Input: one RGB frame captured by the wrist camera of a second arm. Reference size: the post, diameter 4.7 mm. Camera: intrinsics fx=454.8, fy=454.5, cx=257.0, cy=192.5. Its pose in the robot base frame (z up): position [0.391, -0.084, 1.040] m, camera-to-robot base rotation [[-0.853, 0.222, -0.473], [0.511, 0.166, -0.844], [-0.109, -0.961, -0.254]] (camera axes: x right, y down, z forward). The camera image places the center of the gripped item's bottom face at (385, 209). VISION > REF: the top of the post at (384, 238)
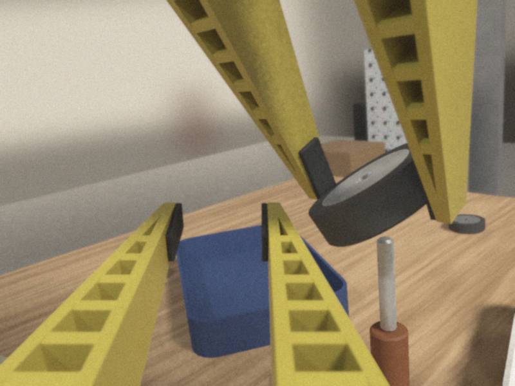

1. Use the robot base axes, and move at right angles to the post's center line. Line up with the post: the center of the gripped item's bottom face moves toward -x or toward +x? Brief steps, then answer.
Move to the right ≈ -0.4 mm, along [-0.70, 0.71, 0.00]
Move away from the viewer ≈ 3.3 mm, along [-0.71, -0.70, 0.00]
x: -0.4 × -0.7 + 3.3 × -0.71 = -2.1 mm
So: -x

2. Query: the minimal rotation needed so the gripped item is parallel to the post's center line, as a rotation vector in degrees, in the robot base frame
[-21, -20, 0]

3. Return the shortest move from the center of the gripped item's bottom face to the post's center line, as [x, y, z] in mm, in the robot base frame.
[-2.1, -2.6, 0.0]

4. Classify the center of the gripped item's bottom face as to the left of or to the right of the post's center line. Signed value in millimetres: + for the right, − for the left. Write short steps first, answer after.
Lower end at (385, 209), post at (384, 238)
Gap along the axis ≈ 9.6 mm
Pushed straight on, it lands at (386, 242)
Its miss has a component of 1.4 px to the right
Scale that way ≈ 3.76 px/mm
Offset = 1.4 / 3.76 = 0.4 mm
So: 0.4

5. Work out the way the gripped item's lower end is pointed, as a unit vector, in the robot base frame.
[-0.34, 0.35, -0.87]

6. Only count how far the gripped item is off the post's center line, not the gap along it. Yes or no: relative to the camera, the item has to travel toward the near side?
No

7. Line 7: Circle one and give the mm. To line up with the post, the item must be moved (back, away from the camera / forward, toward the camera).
Back, away from the camera, 3.3 mm

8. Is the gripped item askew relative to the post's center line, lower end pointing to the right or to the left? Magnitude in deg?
right, 29°
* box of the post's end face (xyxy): [379, 236, 390, 240]
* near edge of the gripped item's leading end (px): (386, 232)
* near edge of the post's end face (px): (385, 240)
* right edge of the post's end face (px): (390, 238)
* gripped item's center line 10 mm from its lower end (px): (364, 178)
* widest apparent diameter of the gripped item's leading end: 136 px
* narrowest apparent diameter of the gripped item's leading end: 36 px
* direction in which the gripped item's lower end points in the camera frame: [0.57, 0.82, 0.09]
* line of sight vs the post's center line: 69°
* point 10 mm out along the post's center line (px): (383, 204)
